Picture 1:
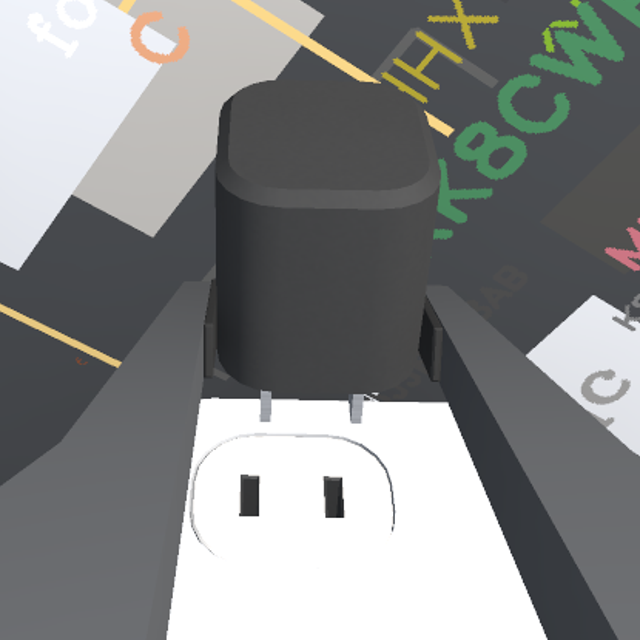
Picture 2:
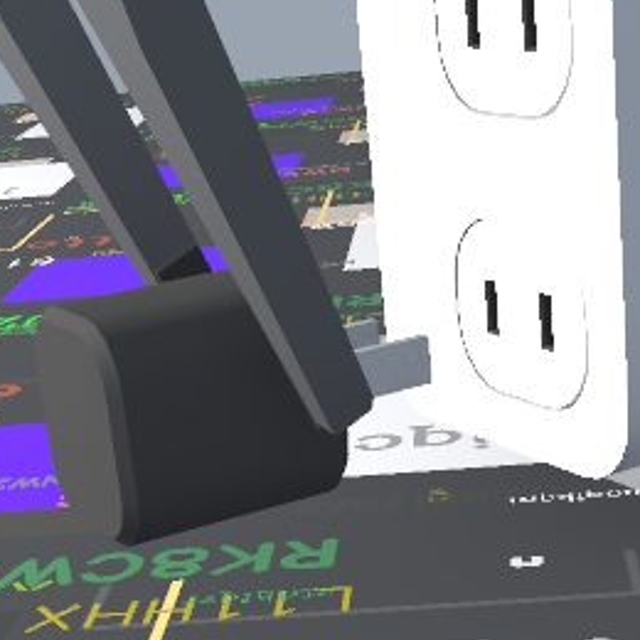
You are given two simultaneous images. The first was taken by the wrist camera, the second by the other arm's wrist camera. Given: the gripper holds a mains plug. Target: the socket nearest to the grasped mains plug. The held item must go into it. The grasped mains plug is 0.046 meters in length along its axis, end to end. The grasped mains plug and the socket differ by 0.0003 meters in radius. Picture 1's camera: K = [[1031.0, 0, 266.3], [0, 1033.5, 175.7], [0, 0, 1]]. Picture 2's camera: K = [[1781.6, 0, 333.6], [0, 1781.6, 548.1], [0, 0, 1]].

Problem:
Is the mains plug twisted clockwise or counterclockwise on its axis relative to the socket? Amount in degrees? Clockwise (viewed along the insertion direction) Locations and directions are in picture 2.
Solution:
0°

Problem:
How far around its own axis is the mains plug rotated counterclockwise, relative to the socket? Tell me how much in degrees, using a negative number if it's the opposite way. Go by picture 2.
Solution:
0

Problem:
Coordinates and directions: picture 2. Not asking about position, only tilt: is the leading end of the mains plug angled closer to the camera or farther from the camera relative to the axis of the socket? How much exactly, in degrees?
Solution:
0°

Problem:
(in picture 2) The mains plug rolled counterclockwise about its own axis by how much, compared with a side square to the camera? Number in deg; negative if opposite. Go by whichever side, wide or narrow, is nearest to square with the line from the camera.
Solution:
-16

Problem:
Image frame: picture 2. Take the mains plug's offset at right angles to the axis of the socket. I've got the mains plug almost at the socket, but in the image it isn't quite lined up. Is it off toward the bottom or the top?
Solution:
bottom

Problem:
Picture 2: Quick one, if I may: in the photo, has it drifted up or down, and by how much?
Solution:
Down, 0.9 mm

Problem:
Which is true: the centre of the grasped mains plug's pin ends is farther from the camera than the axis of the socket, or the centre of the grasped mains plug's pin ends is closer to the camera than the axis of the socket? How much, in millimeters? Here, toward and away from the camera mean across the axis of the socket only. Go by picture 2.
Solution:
Farther, 2.4 mm

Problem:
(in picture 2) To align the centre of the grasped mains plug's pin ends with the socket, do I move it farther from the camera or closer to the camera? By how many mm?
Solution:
Closer, 2.4 mm
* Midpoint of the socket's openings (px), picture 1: (291, 496)
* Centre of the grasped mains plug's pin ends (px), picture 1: (309, 408)
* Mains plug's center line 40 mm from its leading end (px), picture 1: (323, 173)
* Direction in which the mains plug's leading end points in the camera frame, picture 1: [-0.02, 0.83, 0.55]
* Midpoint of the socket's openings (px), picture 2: (518, 314)
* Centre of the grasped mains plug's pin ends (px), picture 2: (403, 349)
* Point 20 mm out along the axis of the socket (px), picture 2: (391, 345)
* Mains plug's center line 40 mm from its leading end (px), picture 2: (123, 417)
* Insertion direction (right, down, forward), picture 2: [0.87, -0.25, 0.43]
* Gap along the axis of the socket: 17.0 mm
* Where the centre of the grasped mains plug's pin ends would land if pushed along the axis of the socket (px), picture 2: (510, 324)
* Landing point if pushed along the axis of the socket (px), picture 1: (305, 487)
